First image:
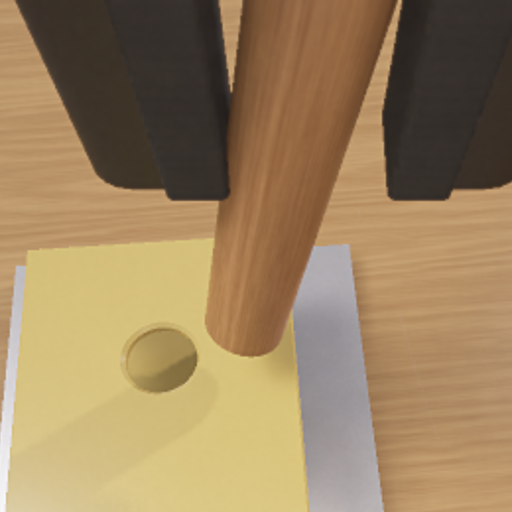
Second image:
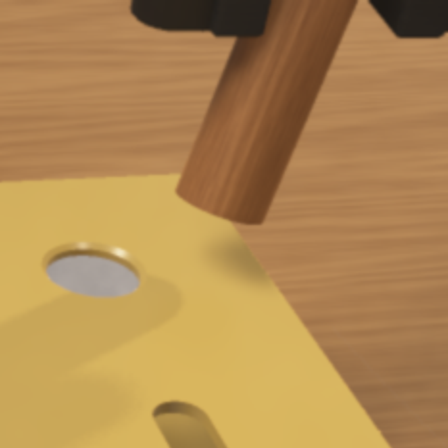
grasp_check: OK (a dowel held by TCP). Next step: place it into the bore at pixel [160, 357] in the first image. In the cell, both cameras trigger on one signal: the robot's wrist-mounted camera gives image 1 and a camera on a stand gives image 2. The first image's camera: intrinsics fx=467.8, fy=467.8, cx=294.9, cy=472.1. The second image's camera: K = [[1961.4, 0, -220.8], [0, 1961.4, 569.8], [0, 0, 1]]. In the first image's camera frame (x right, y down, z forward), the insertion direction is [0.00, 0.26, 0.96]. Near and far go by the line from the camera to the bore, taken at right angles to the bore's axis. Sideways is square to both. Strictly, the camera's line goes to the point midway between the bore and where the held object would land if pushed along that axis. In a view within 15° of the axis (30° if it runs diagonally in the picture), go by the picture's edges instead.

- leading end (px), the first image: (244,324)
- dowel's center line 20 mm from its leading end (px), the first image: (273,199)
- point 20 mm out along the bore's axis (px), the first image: (115,276)
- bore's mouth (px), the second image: (94,269)
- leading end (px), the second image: (219,205)
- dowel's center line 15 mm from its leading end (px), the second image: (267,90)
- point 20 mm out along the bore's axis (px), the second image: (120,124)
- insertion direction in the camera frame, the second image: [-0.05, 0.77, 0.64]
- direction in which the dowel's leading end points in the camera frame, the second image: [-0.28, 0.84, 0.45]
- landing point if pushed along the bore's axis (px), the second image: (206,265)
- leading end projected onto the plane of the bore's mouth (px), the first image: (250,354)
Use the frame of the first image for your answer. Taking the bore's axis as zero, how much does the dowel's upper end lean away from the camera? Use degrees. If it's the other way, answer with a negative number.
4
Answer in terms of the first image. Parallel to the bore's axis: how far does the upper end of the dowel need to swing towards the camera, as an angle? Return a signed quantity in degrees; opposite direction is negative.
4
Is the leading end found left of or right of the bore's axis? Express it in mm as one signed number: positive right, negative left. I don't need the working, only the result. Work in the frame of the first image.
14
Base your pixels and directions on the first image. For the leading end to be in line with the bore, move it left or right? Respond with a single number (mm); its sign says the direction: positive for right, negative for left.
-14
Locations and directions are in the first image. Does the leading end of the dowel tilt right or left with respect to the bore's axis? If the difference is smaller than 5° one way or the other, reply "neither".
left
